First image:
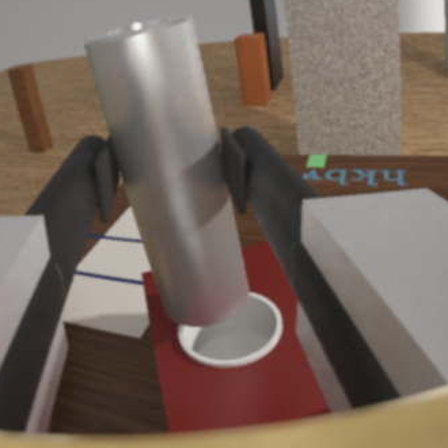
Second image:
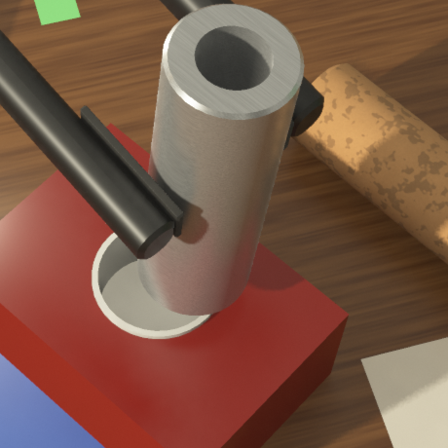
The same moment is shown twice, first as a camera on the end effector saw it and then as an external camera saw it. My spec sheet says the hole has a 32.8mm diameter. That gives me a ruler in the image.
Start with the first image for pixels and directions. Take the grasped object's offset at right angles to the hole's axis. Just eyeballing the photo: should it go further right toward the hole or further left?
It should go further right.

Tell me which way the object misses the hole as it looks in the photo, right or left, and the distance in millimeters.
Left, 6.2 millimeters

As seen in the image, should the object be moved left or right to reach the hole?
Right

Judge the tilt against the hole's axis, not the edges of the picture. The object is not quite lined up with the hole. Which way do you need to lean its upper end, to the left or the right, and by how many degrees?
To the right, 3°

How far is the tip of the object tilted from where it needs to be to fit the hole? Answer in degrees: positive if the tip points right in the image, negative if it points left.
+3°

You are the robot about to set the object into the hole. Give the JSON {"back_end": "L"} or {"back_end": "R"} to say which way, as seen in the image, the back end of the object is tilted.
{"back_end": "L"}

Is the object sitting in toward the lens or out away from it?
out

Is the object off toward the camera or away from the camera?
away from the camera

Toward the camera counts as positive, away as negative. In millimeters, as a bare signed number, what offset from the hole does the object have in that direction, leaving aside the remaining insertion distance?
-6.9
